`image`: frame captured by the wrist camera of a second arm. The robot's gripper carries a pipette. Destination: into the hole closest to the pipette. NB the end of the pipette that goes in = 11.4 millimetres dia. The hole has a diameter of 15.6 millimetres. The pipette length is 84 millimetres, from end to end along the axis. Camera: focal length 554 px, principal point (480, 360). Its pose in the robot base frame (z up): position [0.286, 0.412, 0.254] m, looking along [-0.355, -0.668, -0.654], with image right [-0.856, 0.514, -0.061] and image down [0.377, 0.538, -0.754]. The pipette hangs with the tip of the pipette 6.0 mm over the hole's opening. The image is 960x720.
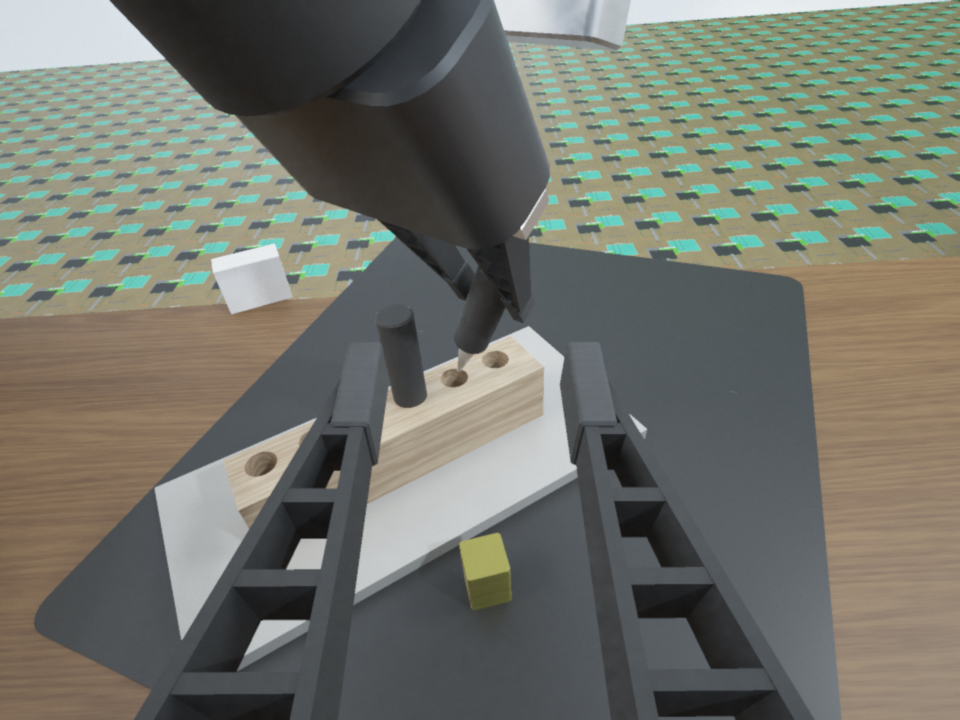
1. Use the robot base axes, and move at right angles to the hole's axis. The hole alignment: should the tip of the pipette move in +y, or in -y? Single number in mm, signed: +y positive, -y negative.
-2
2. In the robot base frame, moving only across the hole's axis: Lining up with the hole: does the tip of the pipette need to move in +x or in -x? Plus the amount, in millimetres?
+x, 2 mm
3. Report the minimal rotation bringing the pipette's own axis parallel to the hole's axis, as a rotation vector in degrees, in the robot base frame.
[22, 7, 0]
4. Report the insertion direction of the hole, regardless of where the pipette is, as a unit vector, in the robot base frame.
[0.00, 0.00, -1.00]
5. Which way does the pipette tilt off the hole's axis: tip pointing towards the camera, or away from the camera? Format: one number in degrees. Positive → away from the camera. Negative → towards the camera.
+17.4
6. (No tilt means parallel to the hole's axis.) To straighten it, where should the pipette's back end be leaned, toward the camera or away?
It should be leaned away from the camera.
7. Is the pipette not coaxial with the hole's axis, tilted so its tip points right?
no
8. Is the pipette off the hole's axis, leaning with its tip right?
no
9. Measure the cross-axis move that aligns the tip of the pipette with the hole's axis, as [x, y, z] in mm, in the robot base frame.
[2.5, -2.0, 0.0]
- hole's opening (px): (454, 377)
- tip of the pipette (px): (458, 370)
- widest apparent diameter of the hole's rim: 28 px
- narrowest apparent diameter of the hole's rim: 19 px
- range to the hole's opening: 30.7 cm
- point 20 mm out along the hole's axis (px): (450, 350)
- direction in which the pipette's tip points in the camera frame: [-0.24, 0.54, 0.81]
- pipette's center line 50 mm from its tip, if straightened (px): (450, 293)
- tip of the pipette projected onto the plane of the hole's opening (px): (459, 378)
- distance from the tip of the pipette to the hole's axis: 3 mm
